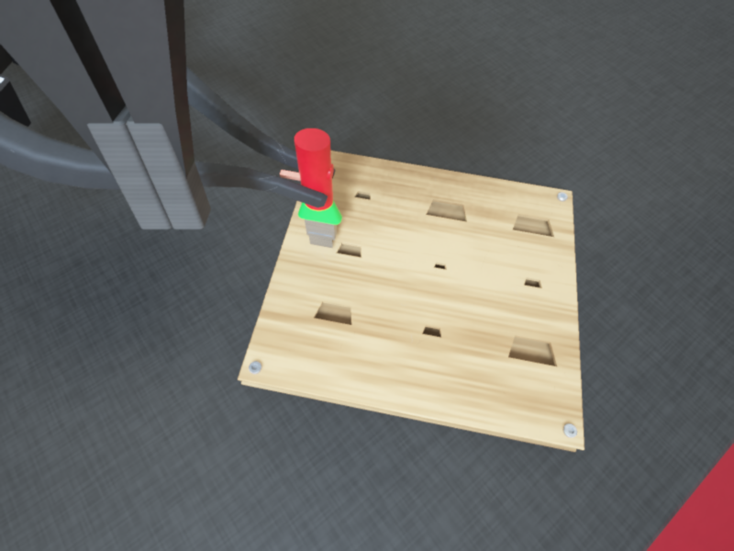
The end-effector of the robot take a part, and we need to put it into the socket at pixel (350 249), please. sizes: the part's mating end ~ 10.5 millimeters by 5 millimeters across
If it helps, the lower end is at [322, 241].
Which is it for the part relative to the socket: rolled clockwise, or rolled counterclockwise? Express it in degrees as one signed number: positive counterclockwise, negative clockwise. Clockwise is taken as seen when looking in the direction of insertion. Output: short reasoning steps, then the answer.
Across its lower end, its midline runs from [312, 240] to [333, 243]
Matched to the socket, that would run from [312, 240] to [333, 243]
So it's rolled about 0°
=> 0
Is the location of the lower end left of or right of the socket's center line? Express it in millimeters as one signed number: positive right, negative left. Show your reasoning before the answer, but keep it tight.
Lower end at [322, 241], socket at [350, 249]
Gap along the axis ≈ 0.2 mm
Pushed straight in, it lands at [322, 242]
Its miss has a component of 27.0 px left
Scale that way ≈ 2.22 px/mm
Offset = 27.0 / 2.22 = 12.2 mm
=> -12.2
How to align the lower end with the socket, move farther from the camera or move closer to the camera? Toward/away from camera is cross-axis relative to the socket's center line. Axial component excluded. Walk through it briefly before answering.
Lower end at [322, 241], socket at [350, 249]
Gap along the axis ≈ 0.2 mm
Pushed straight in, it lands at [322, 242]
Its miss has a component of 8.5 px farther from the camera
Scale that way ≈ 1.89 px/mm
Offset = 8.5 / 1.89 = 4.5 mm
=> closer
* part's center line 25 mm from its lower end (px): [319, 208]
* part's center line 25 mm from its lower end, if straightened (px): [319, 208]
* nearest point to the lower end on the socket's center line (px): [350, 249]
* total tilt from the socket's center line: 0 degrees
